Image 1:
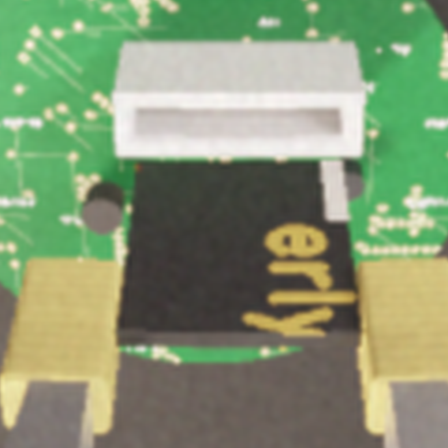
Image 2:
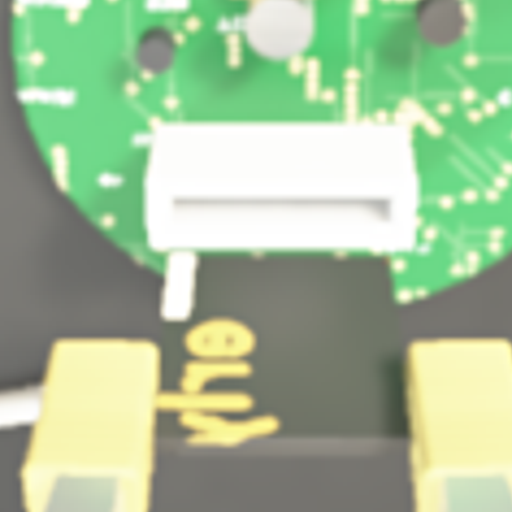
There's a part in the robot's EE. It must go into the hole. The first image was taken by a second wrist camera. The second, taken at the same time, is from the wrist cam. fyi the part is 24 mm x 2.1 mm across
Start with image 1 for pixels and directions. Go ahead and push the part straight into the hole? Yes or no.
Yes. It's lined up and straight, so push it straight in.
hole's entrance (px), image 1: [238, 125]
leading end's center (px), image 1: [238, 167]
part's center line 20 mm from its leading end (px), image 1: [238, 268]
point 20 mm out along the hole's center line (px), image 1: [238, 215]
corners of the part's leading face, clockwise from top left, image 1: [136, 159], [340, 159], [340, 174], [137, 174]
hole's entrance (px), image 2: [281, 214]
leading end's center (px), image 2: [281, 260]
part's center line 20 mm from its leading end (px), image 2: [281, 370]
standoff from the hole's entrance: 10.1 mm
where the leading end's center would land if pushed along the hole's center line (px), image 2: [281, 214]
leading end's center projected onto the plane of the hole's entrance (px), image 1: [238, 125]
